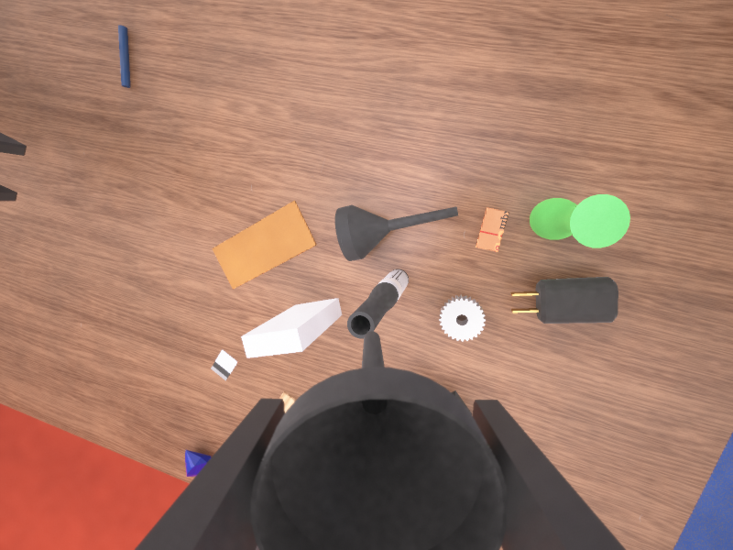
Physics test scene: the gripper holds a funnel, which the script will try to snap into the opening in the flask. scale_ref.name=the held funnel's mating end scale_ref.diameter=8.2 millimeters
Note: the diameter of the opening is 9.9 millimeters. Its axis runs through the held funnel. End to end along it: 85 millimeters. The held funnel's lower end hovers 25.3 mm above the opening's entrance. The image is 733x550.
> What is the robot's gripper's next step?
Tilt the funnel's tail end 14° left, pivoting on its leading end. Move the funnel 11.5 mm left and 3.2 mm down in the image. Then slide it straight in.
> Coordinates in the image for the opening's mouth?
[360, 325]
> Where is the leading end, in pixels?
[371, 339]
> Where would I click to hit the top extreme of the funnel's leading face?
[371, 331]
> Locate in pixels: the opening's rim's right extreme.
[370, 326]
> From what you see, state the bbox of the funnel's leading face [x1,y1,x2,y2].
[363, 331, 380, 346]
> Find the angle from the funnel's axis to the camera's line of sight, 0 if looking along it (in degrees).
19°
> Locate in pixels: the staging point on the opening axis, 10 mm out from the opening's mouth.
[354, 332]
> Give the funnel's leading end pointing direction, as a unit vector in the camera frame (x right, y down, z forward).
[0.00, -0.15, 0.99]
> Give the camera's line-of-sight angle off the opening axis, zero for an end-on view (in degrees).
24°
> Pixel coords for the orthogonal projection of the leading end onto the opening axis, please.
[344, 344]
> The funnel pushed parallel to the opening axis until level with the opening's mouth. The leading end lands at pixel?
[383, 320]
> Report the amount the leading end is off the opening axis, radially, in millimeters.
12.0 mm
